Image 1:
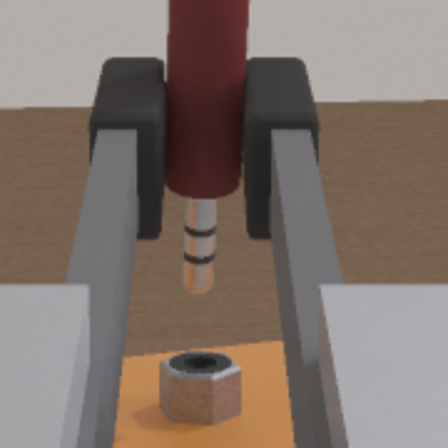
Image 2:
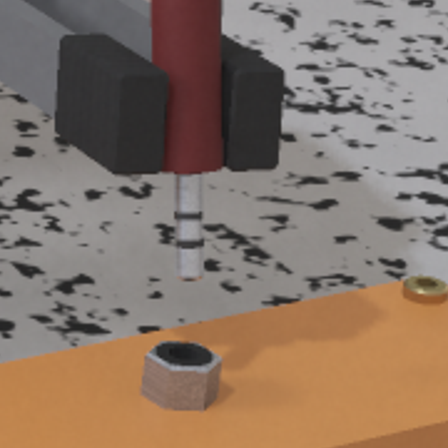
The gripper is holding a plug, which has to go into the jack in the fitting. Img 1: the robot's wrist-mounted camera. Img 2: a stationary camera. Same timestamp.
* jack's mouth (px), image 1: (200, 362)
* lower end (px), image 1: (197, 288)
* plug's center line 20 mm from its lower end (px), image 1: (203, 132)
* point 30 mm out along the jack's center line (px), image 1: (200, 110)
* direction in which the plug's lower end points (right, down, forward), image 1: [-0.03, 0.91, 0.41]
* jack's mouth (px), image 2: (184, 354)
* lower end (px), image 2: (189, 279)
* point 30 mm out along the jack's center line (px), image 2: (211, 132)
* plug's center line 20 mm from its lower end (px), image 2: (187, 121)
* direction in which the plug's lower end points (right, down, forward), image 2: [0.03, 0.99, 0.14]
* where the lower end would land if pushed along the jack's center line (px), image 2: (181, 348)
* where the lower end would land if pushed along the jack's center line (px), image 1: (198, 367)

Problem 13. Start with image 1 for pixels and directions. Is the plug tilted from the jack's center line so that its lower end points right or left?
left

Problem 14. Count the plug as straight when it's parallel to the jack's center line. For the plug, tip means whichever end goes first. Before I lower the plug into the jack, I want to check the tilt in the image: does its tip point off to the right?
No

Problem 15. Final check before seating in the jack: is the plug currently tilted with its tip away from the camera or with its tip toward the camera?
It is tilted with its tip 15.1° away from the camera.

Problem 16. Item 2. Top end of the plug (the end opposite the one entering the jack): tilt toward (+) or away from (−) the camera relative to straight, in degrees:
15.1°

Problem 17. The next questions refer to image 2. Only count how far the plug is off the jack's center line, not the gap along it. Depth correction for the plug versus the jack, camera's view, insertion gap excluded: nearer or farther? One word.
nearer
